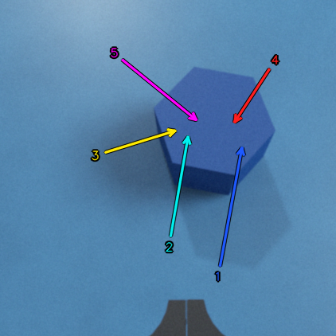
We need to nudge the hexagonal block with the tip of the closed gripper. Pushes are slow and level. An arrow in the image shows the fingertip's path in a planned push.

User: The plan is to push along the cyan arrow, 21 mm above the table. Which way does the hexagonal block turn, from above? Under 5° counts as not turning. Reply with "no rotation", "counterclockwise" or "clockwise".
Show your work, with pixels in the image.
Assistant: The push goes from [170, 236] to [187, 137].
In the image, it goes mostly up.
The center of mass is at [212, 133].
The push's line passes left of the center of mass.
Pushing up, left of the center of mass, turns it clockwise.
Answer: clockwise
